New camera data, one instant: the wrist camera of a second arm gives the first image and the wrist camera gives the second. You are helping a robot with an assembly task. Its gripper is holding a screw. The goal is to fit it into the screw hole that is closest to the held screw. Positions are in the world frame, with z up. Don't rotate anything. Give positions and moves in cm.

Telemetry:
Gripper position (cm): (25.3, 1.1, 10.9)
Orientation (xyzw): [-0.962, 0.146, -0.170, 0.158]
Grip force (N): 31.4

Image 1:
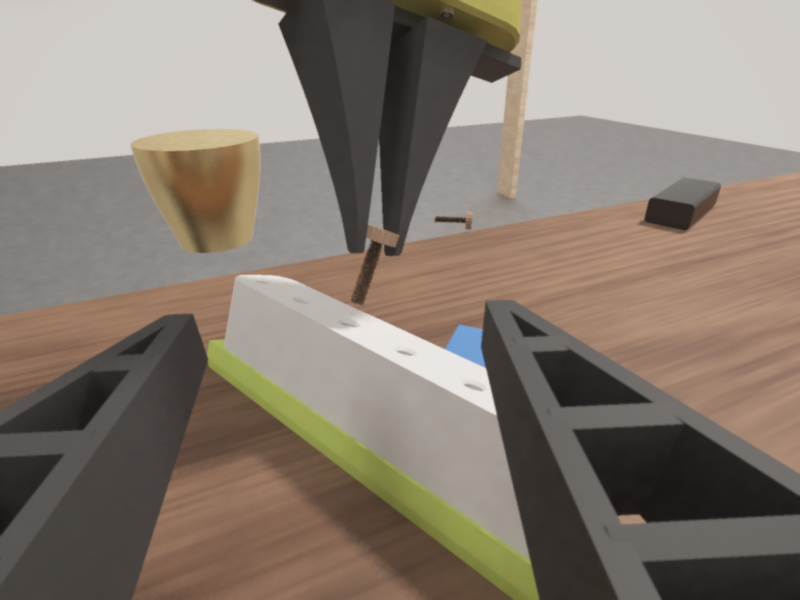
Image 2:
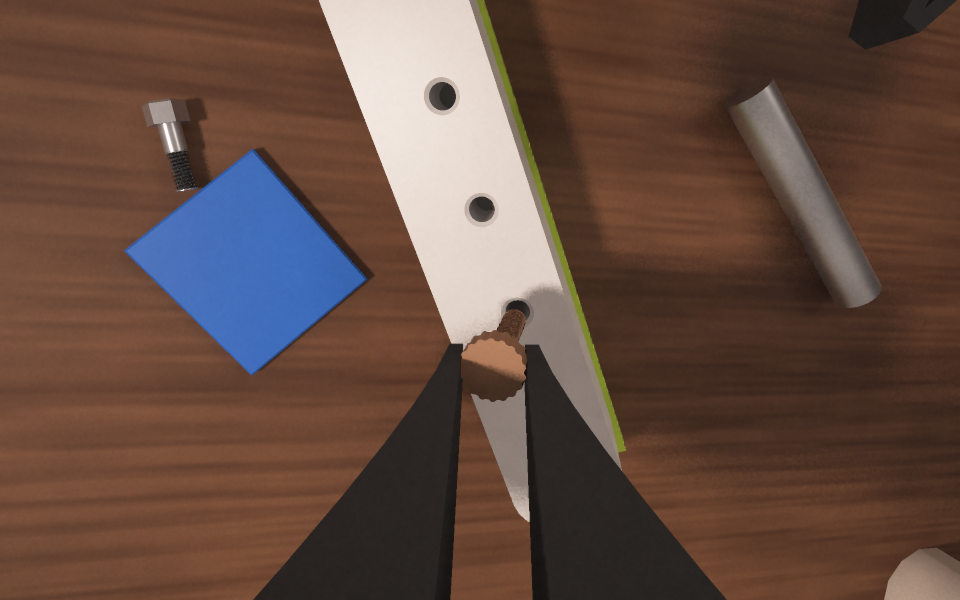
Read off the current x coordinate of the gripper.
25.3 cm
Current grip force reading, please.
31.4 N
